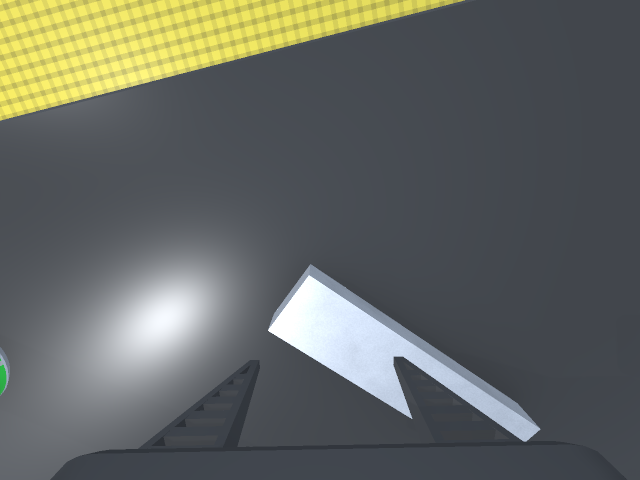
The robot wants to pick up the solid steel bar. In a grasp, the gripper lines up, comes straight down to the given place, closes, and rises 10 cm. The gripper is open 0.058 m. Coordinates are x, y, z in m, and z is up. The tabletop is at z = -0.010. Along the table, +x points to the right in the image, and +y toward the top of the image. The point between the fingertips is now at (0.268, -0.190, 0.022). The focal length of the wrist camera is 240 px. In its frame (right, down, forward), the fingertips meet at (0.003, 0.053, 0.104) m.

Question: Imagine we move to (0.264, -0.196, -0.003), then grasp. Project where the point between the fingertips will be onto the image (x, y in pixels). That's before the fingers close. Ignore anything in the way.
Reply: (319, 337)

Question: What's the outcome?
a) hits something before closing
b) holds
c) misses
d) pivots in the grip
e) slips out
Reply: a
